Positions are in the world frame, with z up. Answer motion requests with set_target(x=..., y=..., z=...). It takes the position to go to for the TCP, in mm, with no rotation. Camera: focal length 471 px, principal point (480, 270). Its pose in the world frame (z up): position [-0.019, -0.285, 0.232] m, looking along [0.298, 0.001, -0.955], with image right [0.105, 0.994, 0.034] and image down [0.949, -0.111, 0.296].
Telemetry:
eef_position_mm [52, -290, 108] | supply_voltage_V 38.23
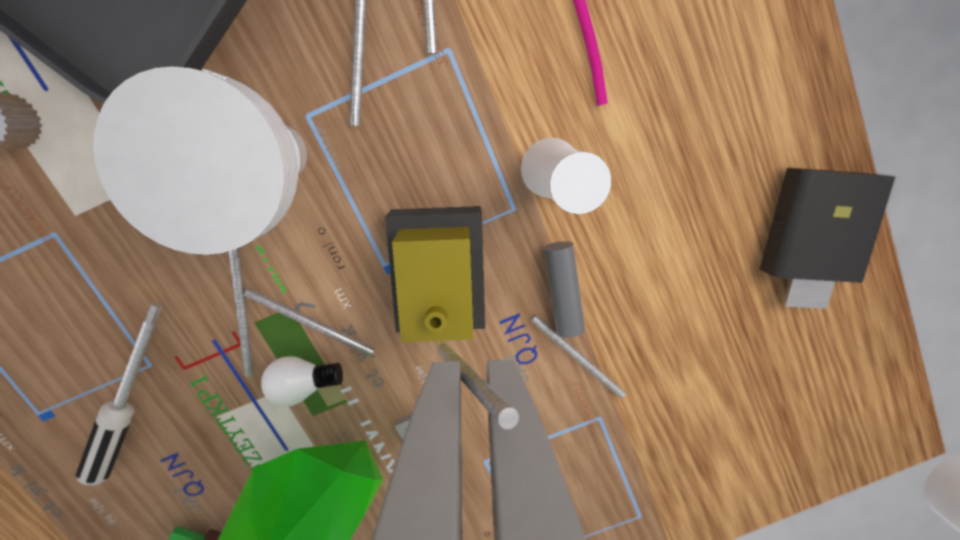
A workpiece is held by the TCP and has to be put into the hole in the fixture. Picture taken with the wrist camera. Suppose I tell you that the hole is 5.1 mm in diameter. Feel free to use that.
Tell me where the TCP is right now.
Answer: [52, -290, 108]
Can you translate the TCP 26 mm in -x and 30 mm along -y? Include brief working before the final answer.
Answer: Now at [52, -290, 108]
Move by [-26, -30, 0]
x: 52 - 26 = 26
y: -290 - 30 = -320
z: 108 + 0 = 108
So: set_target(x=26, y=-320, z=108)
